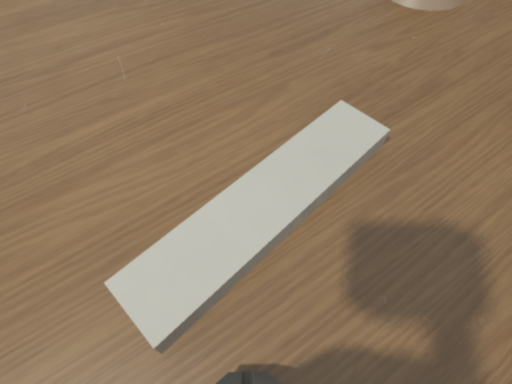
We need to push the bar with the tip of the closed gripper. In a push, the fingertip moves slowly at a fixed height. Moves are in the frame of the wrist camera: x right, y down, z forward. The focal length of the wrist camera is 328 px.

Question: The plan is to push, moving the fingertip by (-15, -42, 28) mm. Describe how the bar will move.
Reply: It slides, and turns clockwise by about 20° (seen from above).

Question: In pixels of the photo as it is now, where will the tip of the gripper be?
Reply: (213, 234)

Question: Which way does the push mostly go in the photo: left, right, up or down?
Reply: up

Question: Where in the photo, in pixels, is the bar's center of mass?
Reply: (269, 201)
